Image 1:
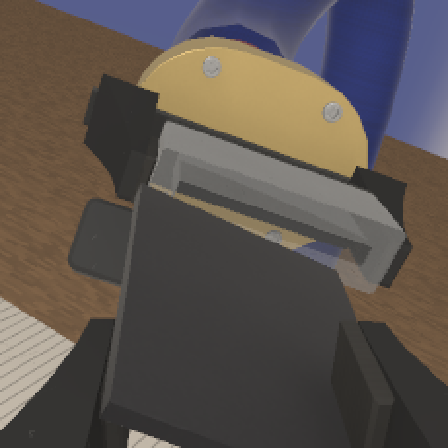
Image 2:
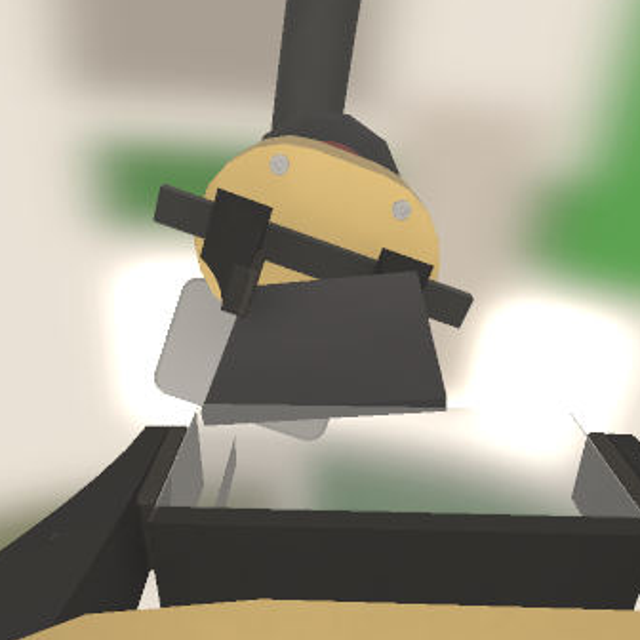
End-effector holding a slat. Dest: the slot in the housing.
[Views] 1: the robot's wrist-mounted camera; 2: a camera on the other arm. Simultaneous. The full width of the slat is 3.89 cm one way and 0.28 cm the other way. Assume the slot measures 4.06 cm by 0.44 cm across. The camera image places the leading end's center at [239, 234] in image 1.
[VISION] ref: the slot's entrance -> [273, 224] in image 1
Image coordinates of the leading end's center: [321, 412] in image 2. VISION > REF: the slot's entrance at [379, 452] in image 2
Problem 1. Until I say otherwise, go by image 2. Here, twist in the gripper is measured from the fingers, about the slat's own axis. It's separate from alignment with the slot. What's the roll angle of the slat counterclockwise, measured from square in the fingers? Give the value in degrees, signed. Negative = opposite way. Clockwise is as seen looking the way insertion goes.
-25
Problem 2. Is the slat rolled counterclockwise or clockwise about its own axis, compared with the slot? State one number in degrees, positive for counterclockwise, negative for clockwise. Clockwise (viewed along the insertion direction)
-6
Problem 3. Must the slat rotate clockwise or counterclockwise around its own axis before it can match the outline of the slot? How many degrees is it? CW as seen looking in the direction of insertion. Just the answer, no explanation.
Counterclockwise, 6°
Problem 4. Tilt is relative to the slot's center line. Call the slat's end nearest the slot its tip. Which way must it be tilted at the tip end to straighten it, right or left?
right
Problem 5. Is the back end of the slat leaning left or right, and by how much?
Right, 2°
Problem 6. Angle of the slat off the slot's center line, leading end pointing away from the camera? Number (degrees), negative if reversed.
5
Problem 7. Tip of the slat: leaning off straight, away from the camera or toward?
Away
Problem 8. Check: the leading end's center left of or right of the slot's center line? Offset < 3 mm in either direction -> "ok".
Left
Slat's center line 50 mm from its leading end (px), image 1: [272, 440]
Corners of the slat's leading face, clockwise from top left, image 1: [142, 182], [336, 269], [328, 281], [135, 196]
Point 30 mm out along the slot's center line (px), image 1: [299, 296]
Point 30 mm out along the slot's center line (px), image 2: [369, 365]
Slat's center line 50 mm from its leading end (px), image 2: [331, 291]
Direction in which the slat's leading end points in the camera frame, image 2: [-0.07, 0.56, -0.83]
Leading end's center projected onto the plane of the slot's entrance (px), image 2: [319, 452]
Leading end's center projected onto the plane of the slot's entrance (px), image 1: [234, 210]
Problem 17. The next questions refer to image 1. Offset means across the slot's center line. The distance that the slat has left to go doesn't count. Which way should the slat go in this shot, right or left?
It should go right.
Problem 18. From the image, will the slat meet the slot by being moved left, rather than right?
No
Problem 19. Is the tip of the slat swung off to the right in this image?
Yes.
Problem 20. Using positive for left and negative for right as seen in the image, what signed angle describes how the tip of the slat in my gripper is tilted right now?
-2°
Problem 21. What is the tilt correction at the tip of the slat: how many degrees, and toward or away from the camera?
5° away from the camera
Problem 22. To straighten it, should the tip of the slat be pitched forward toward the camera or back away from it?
The tip should be pitched back away from the camera.
